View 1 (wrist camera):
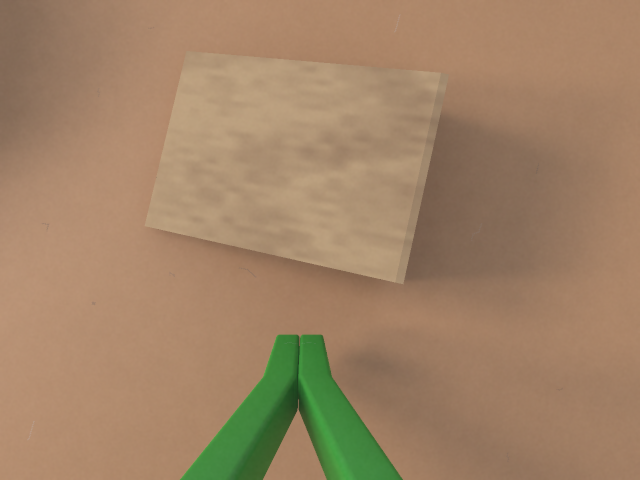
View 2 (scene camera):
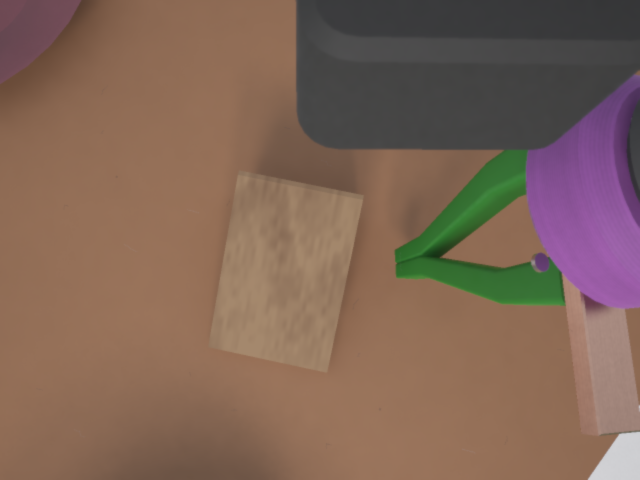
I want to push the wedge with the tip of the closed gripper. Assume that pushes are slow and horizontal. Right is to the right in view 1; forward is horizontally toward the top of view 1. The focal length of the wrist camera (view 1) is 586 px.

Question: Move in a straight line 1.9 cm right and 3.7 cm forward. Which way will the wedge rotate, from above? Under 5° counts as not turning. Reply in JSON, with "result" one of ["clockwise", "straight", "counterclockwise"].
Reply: {"result": "counterclockwise"}

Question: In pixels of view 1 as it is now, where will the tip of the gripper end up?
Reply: [370, 215]

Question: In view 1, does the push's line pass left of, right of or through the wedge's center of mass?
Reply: Right of it
